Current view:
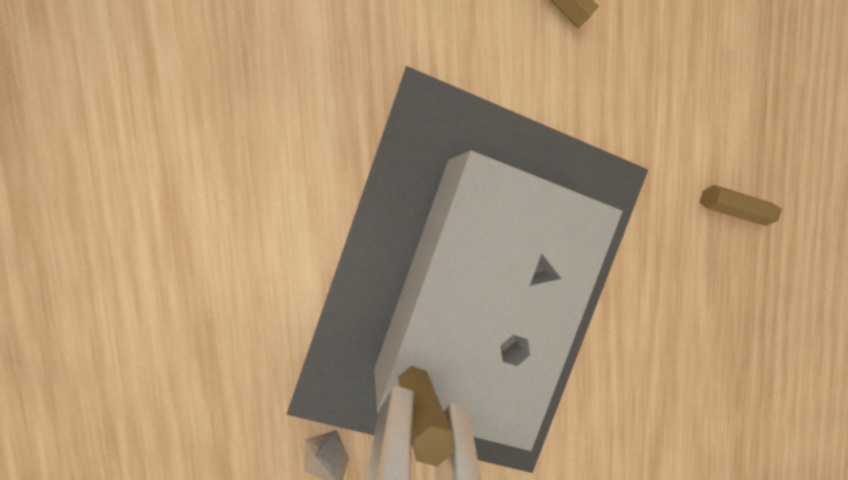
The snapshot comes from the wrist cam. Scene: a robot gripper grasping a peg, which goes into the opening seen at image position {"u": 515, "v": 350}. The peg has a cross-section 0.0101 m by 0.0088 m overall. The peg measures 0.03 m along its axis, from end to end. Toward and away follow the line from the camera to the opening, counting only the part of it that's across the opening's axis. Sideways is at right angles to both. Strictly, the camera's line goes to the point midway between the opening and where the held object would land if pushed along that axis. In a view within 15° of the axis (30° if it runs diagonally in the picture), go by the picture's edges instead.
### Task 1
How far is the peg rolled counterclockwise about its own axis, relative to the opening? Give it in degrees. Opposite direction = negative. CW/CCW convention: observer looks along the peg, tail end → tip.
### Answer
-3

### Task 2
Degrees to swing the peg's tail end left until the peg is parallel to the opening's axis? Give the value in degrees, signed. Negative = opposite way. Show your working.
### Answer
Tip at (413, 381)
30 mm back along its center line: (433, 445)
If it were straight, that would be at (430, 444)
The difference has a component of 2.0 px right
At about 4.61 px/mm, that's 2.0 / 4.61 = 0.4 mm
Its tail end leans asin(0.4 / 30) = 1° that way, so its tip points left
Answer: 1
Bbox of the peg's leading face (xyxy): [397, 365, 428, 396]
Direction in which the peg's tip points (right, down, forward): [-0.18, -0.12, 0.98]
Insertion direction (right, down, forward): [-0.16, -0.11, 0.98]

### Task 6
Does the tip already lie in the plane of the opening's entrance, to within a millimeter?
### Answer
Yes
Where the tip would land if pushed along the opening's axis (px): (413, 380)
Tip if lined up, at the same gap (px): (515, 350)
